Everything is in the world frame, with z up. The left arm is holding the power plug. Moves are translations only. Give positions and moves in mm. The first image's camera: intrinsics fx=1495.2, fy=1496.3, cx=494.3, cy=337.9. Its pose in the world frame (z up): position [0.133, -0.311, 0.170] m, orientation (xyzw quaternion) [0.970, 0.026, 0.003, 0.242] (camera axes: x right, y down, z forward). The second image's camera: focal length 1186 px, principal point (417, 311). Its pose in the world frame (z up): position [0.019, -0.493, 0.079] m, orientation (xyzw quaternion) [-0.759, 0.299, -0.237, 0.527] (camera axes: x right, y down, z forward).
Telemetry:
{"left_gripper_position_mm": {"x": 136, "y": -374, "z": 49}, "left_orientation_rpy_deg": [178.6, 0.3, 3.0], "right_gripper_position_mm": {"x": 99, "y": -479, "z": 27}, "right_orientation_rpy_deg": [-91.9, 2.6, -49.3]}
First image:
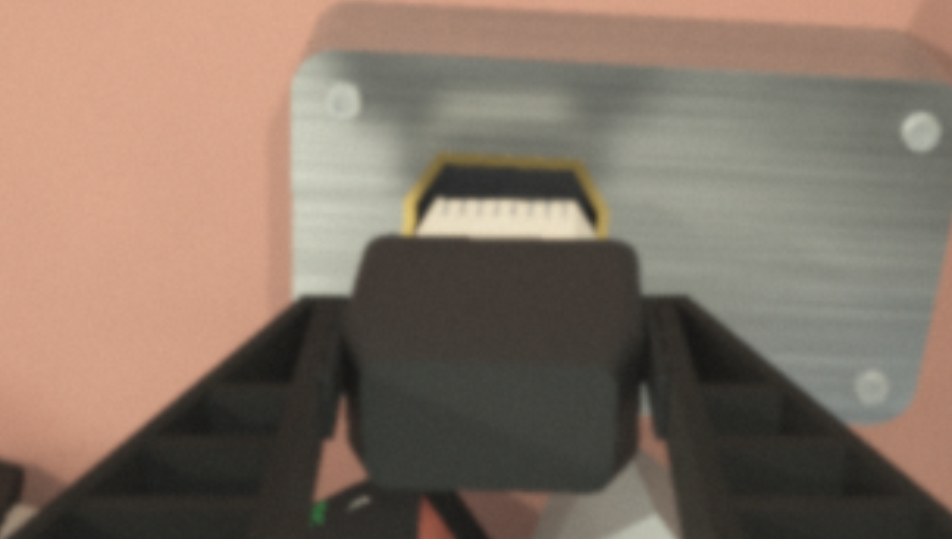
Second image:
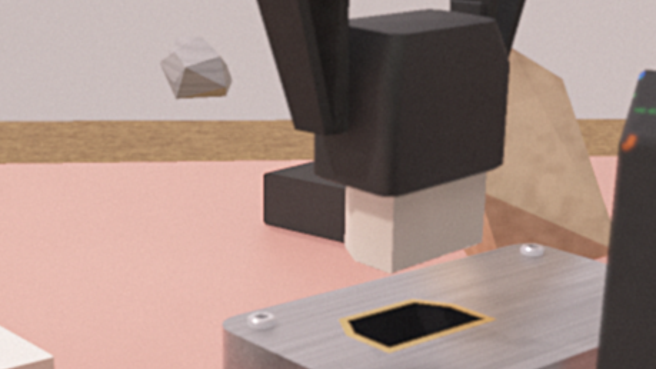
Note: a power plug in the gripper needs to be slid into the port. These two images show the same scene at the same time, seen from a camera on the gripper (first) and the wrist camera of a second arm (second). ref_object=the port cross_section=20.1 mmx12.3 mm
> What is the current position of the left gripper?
{"x": 136, "y": -374, "z": 49}

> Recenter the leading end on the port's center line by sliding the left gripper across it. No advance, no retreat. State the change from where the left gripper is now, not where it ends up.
{"x": 0, "y": -1, "z": 0}
